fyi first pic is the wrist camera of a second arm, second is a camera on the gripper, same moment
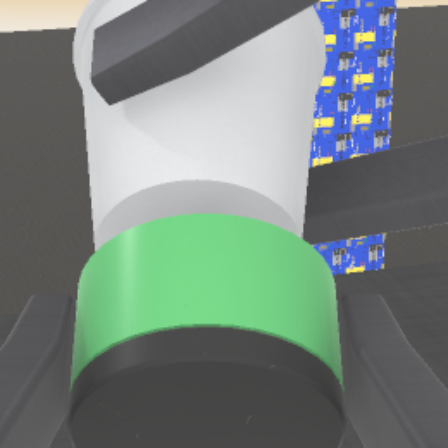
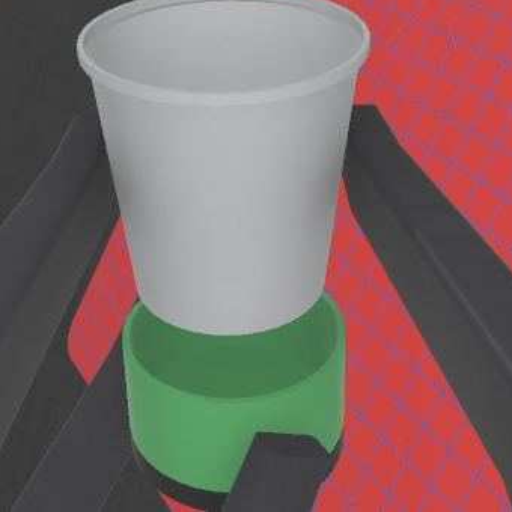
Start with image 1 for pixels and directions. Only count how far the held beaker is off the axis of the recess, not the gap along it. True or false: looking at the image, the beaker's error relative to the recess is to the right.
False

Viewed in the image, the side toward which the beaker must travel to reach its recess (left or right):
Right

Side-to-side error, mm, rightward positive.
-1.6 mm
